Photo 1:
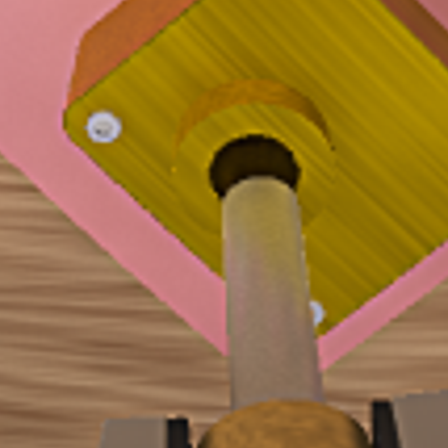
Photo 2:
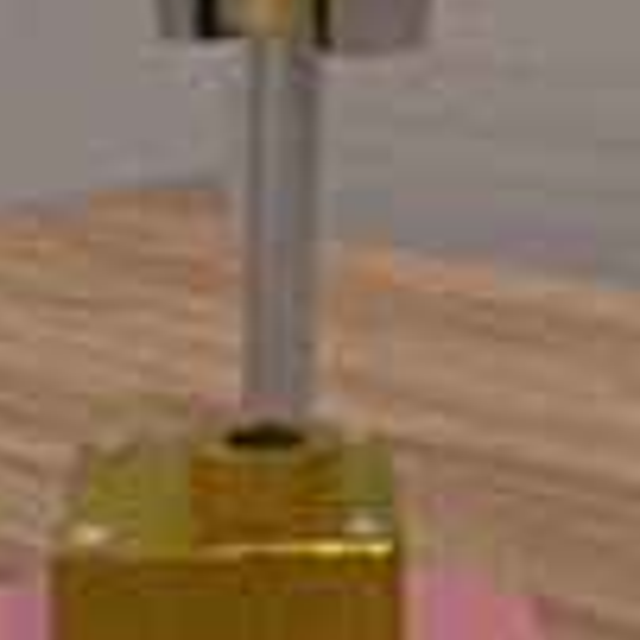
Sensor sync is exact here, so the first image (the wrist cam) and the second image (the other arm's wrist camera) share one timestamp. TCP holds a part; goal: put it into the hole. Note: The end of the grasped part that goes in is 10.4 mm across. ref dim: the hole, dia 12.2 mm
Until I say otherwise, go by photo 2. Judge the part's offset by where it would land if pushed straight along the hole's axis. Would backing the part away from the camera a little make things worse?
Yes
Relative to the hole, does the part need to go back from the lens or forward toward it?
Forward toward the lens, 3 mm.
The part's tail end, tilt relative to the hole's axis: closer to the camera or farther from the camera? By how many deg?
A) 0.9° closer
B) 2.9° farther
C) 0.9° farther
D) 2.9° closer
B
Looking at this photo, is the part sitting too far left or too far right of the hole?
It's sitting too far right.
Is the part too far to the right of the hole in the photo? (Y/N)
Y
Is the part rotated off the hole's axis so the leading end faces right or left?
Left
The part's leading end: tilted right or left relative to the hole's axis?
Left
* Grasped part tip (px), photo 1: x=260, y=209
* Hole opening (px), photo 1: x=254, y=175
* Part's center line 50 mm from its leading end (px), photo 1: x=281, y=443
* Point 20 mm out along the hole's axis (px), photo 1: x=259, y=244
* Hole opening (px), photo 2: x=265, y=438
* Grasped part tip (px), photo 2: x=278, y=407
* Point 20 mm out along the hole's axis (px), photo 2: x=262, y=297
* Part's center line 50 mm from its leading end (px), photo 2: x=286, y=51
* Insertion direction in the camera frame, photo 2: [0.00, 0.98, 0.18]
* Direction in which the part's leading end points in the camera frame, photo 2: [-0.03, 0.99, 0.12]
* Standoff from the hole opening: 3 mm
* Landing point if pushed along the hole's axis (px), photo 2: x=279, y=431
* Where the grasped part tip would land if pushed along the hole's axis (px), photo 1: x=259, y=197
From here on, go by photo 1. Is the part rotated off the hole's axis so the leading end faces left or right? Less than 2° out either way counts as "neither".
neither
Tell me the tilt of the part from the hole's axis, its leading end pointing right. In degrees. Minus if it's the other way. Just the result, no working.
-0.1
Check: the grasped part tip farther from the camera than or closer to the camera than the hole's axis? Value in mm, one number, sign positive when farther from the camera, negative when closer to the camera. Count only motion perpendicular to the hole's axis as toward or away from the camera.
4
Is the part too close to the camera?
No.
